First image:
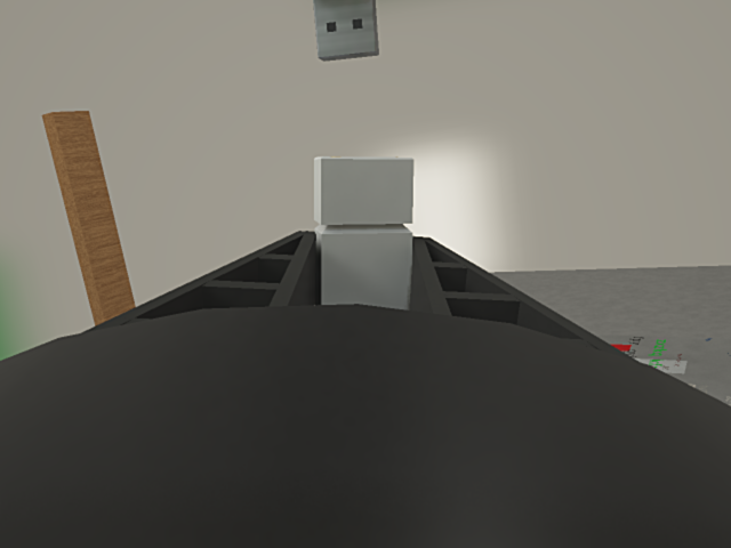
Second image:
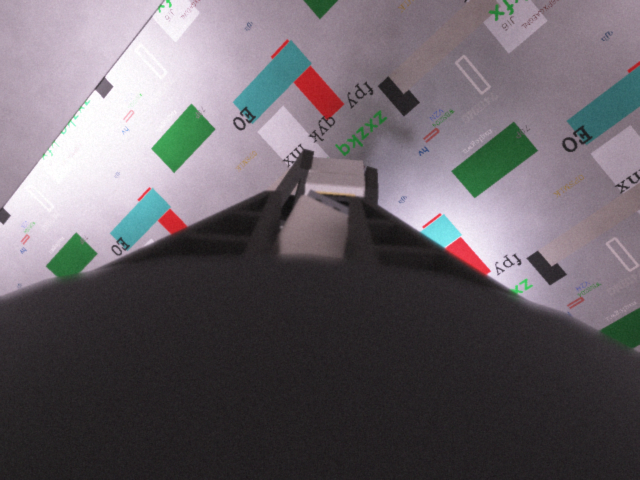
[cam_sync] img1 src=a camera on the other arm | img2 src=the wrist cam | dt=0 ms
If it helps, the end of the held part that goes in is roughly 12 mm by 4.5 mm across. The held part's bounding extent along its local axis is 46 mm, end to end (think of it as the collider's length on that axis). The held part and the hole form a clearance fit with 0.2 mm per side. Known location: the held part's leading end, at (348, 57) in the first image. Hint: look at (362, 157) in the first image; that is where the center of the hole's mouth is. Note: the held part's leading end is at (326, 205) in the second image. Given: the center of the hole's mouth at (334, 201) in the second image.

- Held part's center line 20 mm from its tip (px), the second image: (316, 230)
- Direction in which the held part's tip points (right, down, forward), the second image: [0.14, -0.37, 0.92]

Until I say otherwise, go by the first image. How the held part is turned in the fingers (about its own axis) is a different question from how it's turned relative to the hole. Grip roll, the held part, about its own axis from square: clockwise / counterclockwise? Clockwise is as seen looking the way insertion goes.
Clockwise
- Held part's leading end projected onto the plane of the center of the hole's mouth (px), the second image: (329, 184)
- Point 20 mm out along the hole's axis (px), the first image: (363, 53)
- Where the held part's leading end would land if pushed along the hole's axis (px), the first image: (348, 157)

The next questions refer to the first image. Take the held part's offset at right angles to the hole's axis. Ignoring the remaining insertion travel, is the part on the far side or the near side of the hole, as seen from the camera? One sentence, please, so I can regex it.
It is on the far side.

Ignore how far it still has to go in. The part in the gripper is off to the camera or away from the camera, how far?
Away from the camera, 5.0 mm.
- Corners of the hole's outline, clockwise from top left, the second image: (314, 192), (354, 195), (353, 210), (313, 207)

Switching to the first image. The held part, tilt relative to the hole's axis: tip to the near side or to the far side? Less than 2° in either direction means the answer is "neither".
neither
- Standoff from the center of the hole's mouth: 20.1 mm
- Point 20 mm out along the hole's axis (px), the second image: (332, 224)

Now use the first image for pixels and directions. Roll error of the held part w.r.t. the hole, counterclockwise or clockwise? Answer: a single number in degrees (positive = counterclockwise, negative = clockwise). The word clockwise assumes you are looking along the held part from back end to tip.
-21

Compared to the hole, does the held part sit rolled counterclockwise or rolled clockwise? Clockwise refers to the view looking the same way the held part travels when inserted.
Clockwise

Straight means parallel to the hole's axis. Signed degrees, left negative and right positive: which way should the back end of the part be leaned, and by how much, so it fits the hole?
+5°

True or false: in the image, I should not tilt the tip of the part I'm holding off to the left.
False

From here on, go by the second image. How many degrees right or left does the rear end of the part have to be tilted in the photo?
5° right.
